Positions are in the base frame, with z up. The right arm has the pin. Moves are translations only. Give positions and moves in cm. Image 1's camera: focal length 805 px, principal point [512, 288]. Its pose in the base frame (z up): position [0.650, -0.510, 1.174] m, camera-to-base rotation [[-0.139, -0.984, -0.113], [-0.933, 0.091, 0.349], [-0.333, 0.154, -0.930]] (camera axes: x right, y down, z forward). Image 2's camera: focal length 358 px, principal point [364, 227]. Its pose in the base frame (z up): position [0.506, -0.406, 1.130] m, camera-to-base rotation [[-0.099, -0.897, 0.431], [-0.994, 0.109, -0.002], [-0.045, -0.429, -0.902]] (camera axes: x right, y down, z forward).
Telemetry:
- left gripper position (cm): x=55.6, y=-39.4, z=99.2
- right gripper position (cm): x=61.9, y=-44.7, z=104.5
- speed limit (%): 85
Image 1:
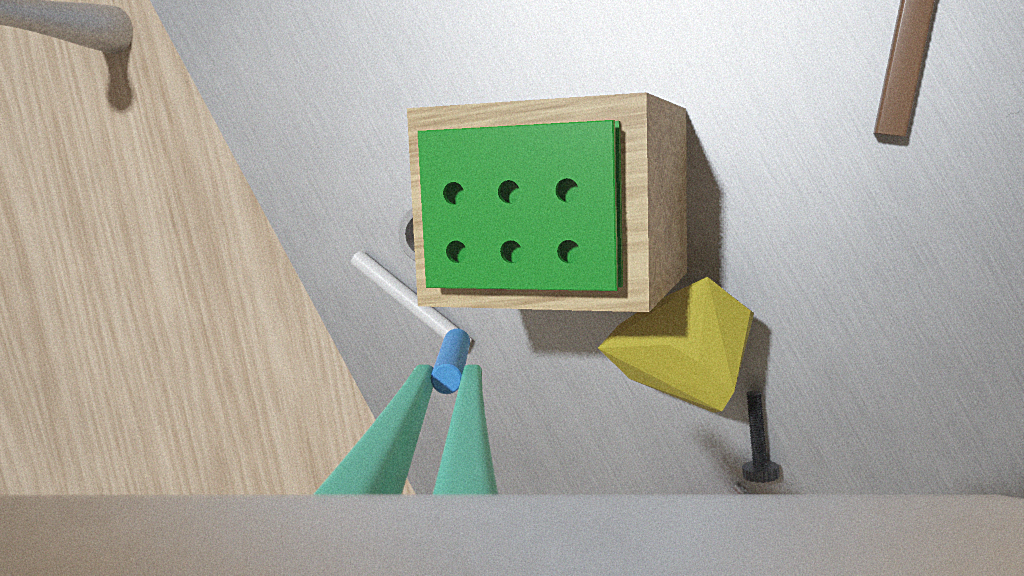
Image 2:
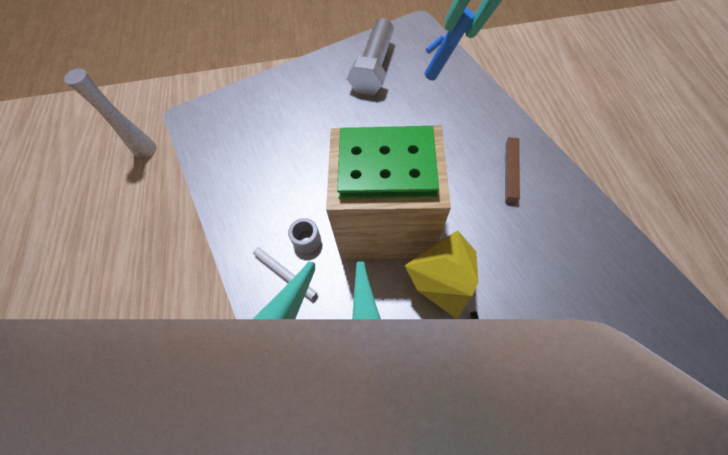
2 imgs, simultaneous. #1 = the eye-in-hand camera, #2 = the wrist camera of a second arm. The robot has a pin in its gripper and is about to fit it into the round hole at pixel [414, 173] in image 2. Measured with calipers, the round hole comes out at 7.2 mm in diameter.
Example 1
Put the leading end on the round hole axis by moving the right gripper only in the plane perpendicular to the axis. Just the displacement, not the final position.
x=0.9, y=-0.2, z=0.0
